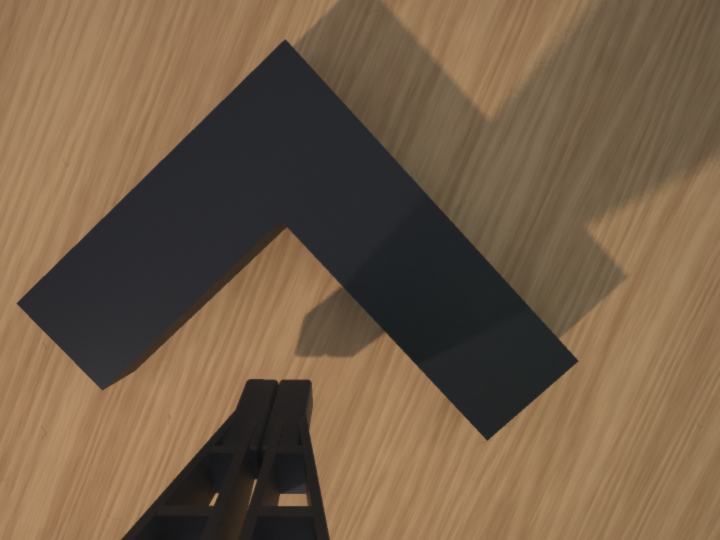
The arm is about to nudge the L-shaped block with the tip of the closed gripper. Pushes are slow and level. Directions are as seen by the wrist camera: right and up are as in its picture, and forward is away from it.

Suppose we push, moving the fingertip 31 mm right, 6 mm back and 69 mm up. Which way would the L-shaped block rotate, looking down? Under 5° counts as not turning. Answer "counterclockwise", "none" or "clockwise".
counterclockwise
